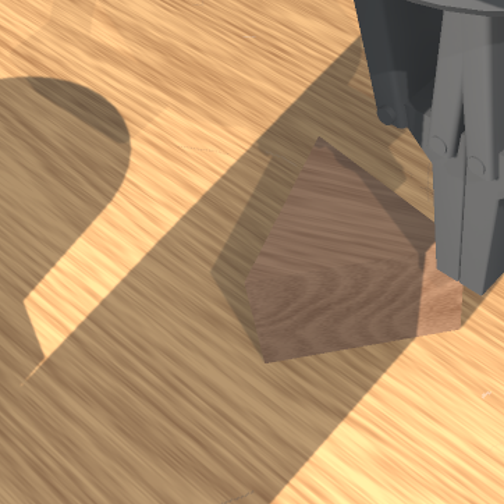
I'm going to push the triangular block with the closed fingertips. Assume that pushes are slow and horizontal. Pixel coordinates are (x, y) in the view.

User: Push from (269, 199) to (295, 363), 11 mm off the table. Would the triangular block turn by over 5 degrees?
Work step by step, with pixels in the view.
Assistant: In the view, it goes mostly down.
The center of mass is at (347, 263). Projected to the push's height, it's at (349, 281).
The push's line passes left of the center of mass.
Pushing down, left of the center of mass, turns it counterclockwise.
Answer: Yes.
